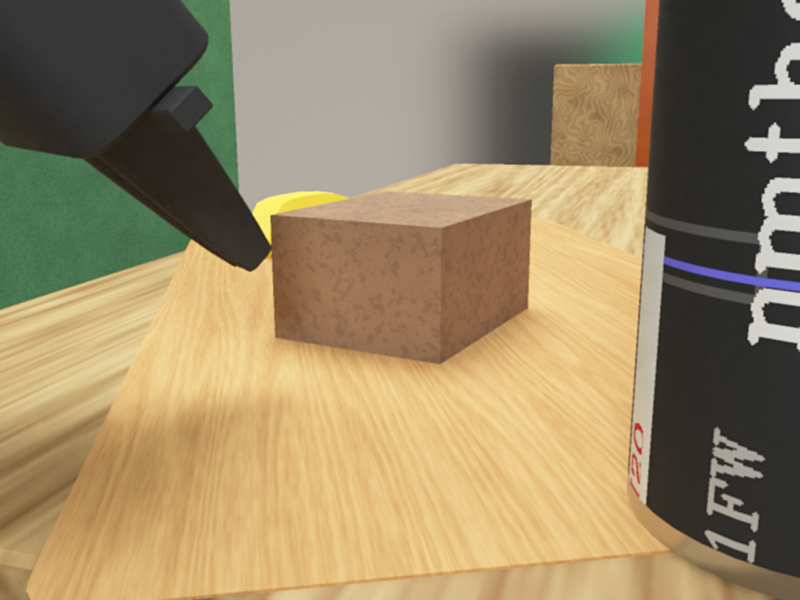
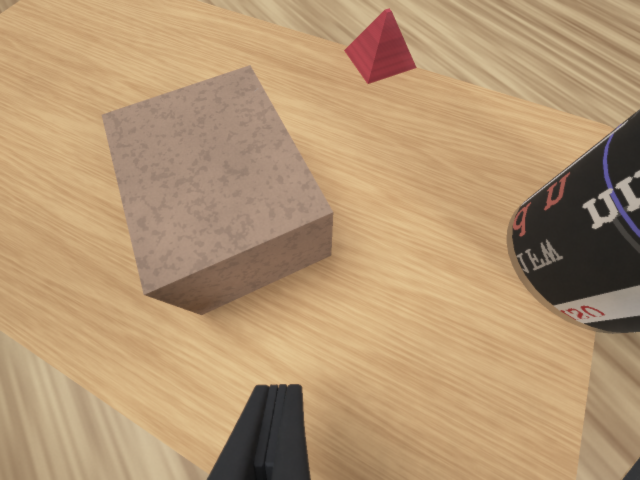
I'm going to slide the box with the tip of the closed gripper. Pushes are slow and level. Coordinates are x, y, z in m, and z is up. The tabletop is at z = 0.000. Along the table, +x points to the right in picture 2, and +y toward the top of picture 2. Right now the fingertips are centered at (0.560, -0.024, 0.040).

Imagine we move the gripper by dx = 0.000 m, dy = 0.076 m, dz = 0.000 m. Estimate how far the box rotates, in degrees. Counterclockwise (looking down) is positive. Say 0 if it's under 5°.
22

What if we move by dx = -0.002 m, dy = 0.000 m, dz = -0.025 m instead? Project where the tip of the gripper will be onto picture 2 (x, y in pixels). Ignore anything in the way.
(284, 387)

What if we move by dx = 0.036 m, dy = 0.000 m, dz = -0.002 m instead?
(399, 394)
